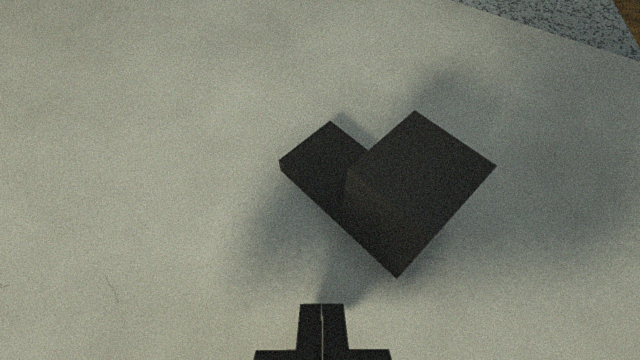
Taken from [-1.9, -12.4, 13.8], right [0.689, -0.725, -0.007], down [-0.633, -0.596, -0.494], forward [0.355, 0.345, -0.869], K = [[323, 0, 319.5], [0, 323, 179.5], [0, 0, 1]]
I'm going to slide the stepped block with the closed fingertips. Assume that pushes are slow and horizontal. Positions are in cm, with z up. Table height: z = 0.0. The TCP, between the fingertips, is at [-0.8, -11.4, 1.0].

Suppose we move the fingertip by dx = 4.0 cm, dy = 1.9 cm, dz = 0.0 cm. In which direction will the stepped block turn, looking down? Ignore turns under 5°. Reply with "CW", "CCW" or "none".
CW

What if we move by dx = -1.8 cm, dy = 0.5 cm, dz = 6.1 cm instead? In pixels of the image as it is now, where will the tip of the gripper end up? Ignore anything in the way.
[235, 329]

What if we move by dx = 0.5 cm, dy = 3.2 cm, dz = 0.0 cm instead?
[272, 248]
